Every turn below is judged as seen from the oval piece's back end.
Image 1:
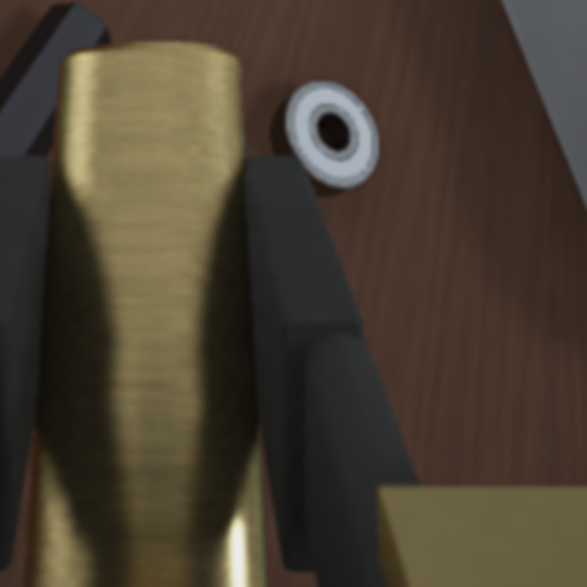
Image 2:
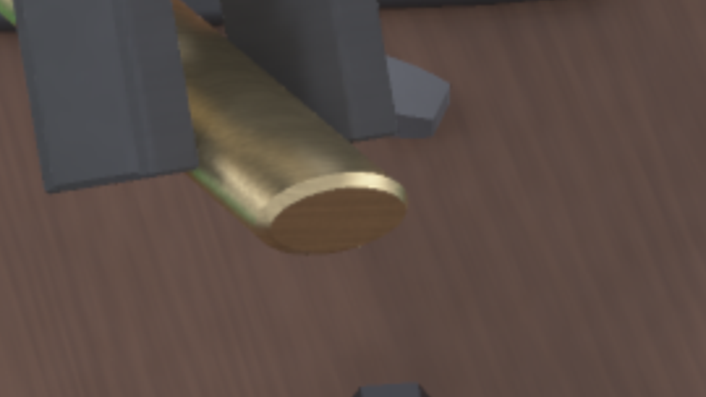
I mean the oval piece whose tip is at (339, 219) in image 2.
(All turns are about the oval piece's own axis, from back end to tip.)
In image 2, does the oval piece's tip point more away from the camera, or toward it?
toward
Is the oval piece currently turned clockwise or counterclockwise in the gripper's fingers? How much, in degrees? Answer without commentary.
counterclockwise, 6 degrees
